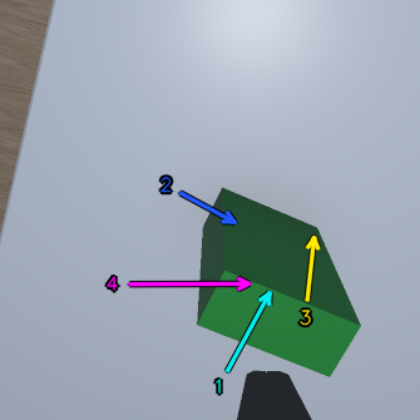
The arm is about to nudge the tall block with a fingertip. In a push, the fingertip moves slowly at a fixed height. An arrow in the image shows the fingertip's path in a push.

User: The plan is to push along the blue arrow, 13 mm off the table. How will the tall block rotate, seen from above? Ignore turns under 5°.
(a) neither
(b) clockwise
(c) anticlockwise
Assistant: a
